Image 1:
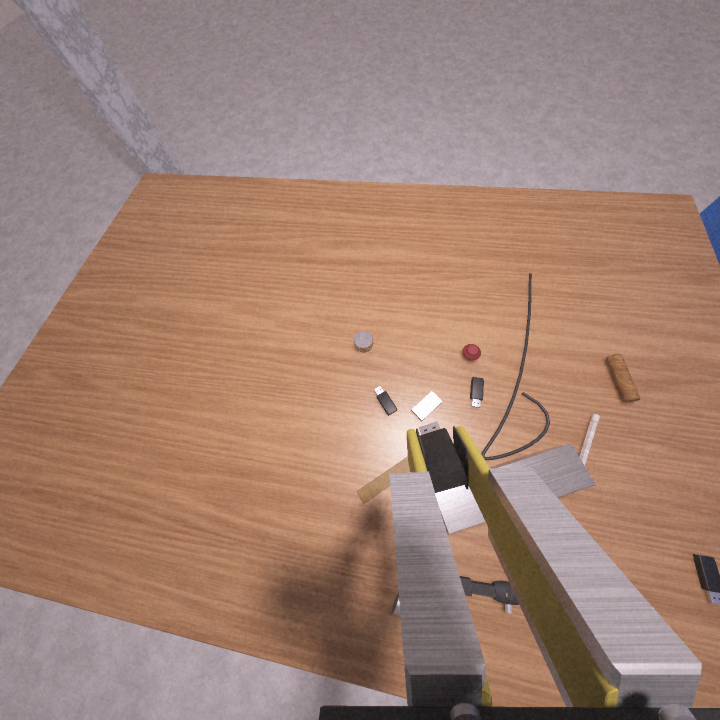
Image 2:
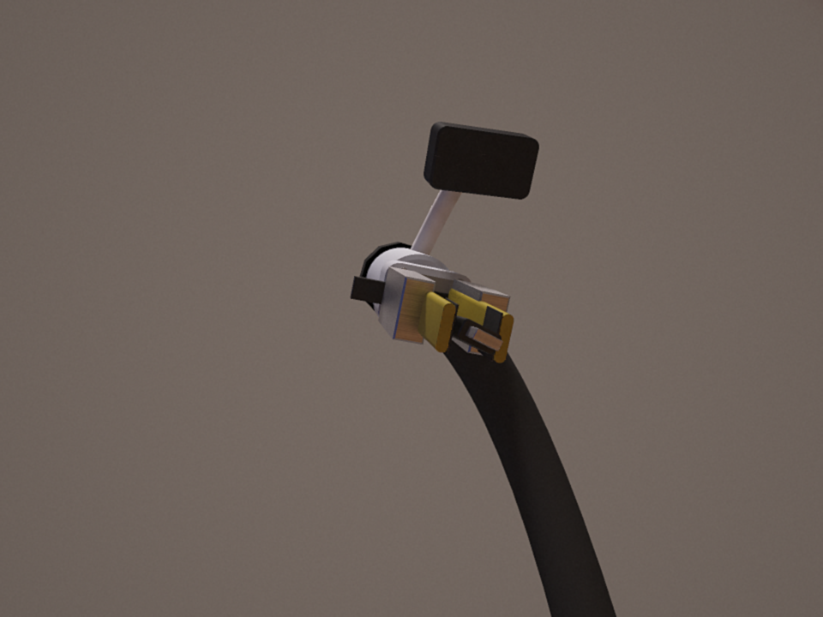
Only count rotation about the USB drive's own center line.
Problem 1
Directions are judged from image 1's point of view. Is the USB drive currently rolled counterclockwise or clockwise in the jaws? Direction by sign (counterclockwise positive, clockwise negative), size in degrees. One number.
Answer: 16

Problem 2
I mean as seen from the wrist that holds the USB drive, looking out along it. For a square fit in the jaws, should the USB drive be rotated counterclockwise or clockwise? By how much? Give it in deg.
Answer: clockwise, 16°

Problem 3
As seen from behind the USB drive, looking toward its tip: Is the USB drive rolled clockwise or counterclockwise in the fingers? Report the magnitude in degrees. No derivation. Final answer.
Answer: counterclockwise, 16°
